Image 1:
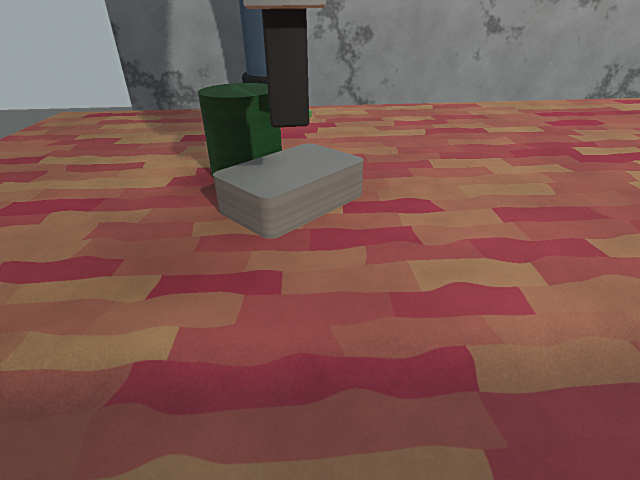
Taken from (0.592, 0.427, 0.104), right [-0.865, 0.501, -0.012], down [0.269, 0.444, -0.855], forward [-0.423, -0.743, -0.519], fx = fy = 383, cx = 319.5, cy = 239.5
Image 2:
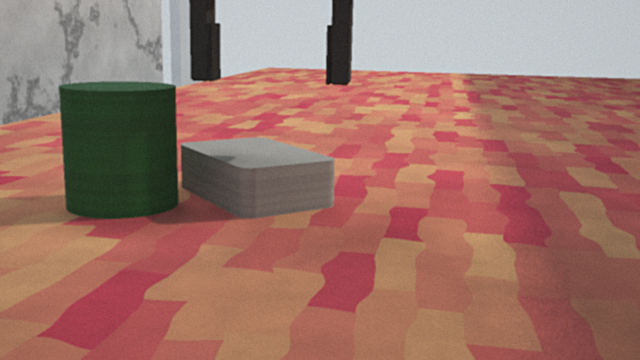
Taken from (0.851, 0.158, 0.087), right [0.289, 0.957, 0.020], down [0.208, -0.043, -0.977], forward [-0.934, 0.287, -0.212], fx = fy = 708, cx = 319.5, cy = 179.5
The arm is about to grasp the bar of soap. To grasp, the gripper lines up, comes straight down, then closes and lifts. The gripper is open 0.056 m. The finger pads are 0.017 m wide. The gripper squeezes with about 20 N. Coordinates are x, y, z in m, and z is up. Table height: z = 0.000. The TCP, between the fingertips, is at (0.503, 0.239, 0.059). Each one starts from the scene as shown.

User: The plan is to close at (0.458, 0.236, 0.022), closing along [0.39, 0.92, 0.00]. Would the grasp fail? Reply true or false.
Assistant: true

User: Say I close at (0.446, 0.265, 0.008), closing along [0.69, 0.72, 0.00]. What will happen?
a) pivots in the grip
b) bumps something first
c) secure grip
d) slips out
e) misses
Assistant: e
